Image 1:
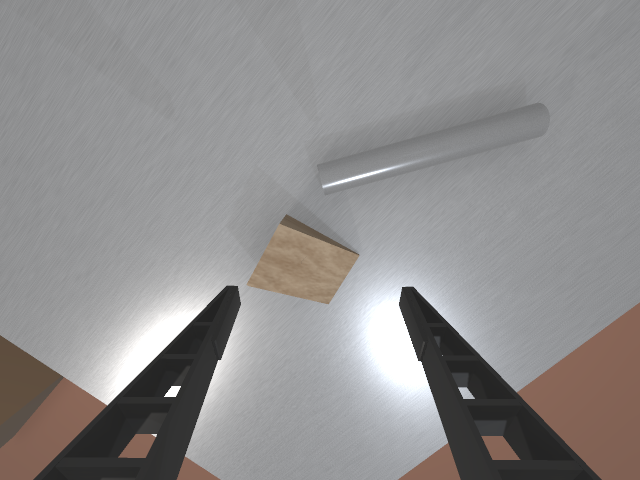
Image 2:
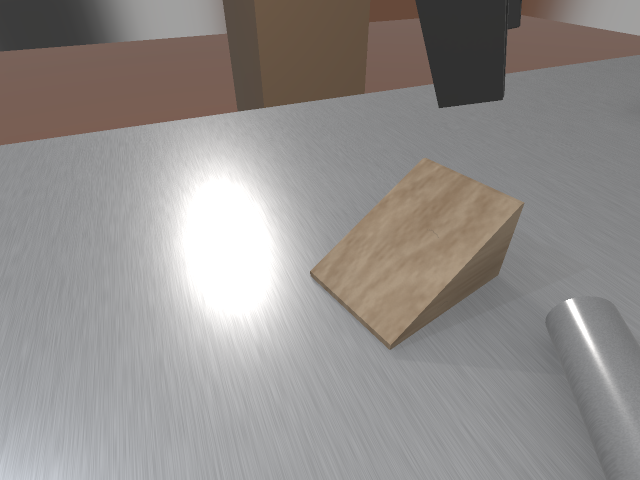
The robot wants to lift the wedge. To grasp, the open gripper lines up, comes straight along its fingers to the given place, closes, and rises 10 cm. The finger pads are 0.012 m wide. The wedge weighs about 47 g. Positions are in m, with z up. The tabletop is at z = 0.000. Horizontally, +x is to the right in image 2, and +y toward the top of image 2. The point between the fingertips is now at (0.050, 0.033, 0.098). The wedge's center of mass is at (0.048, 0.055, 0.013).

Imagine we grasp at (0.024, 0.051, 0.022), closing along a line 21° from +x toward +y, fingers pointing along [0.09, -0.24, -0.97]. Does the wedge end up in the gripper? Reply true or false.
false
